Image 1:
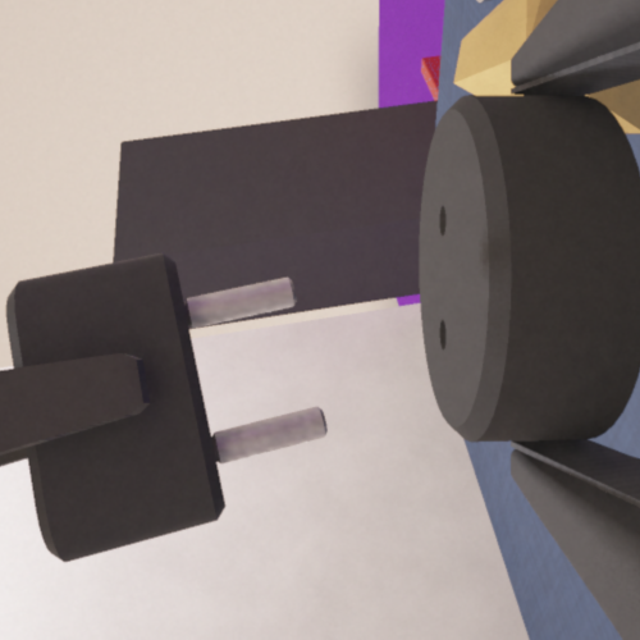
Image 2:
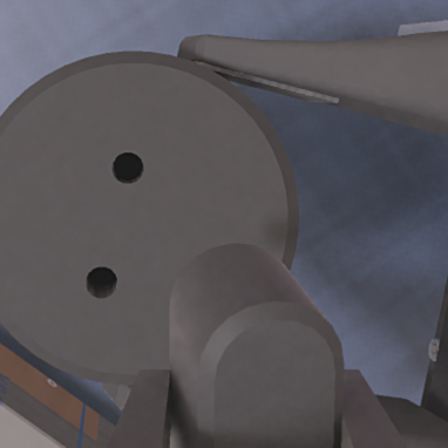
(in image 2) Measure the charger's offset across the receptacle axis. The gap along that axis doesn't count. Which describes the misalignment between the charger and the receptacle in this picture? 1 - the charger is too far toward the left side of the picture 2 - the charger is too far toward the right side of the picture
2
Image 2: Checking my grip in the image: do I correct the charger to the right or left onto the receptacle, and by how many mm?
Left, 13 mm
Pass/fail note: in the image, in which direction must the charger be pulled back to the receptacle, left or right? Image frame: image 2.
Left
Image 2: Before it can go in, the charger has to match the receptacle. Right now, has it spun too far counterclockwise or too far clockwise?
counterclockwise
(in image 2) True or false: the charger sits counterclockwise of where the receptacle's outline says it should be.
True.
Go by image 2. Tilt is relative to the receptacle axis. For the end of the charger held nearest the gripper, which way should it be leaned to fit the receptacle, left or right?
left
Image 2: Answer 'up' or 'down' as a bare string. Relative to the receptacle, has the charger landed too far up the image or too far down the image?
down
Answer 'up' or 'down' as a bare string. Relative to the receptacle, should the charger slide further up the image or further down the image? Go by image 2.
up
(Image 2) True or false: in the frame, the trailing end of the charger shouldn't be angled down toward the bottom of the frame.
True
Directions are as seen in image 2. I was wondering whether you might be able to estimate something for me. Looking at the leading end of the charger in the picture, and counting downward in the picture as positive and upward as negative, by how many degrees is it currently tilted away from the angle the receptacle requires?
-12.7°
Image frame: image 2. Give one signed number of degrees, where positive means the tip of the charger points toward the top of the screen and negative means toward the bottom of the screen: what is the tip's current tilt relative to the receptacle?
12.7
